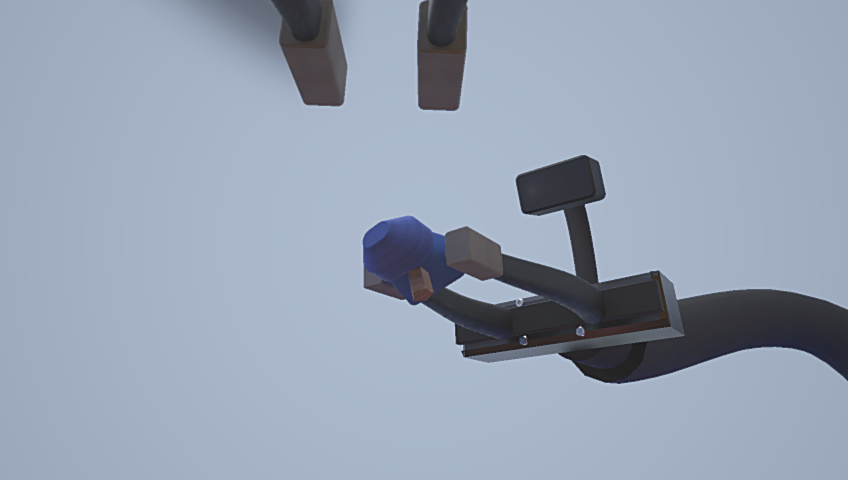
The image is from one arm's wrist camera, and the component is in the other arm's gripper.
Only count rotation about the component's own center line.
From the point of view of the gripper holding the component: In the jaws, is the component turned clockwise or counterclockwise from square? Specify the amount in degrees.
19.3° clockwise
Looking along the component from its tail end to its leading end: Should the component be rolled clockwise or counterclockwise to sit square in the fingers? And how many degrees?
19.3° counterclockwise
